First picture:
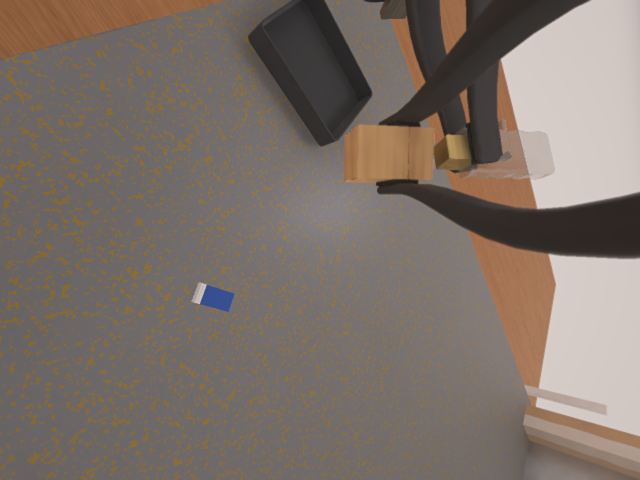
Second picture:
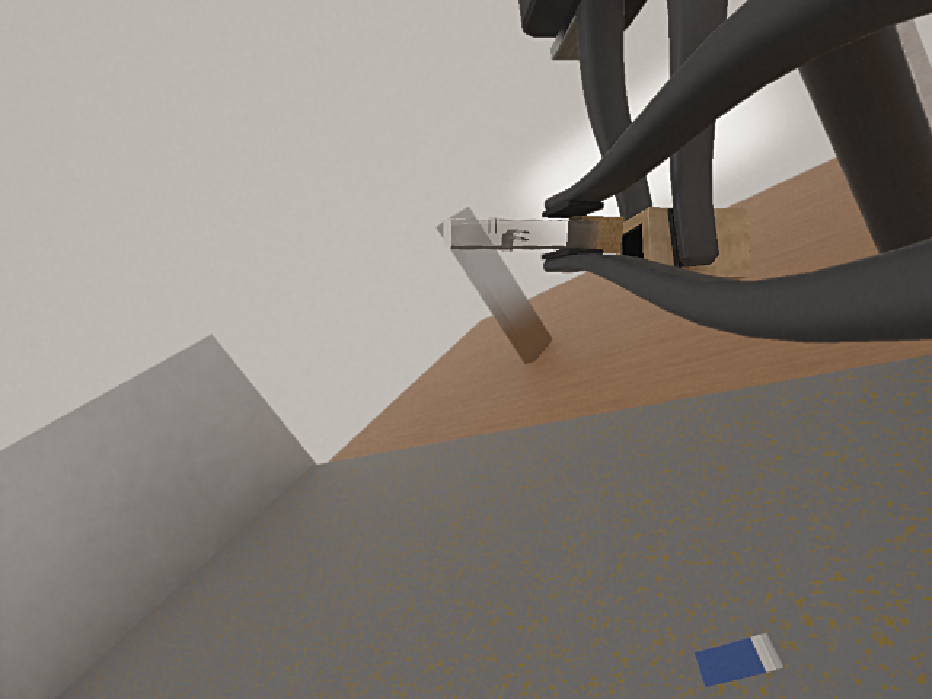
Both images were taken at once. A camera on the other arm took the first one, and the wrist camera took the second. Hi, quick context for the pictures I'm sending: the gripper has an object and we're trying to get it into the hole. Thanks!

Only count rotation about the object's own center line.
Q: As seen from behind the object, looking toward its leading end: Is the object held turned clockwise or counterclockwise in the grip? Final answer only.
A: clockwise
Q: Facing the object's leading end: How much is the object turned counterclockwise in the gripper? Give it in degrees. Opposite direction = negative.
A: 10
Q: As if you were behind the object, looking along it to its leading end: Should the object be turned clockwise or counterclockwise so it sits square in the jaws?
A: counterclockwise
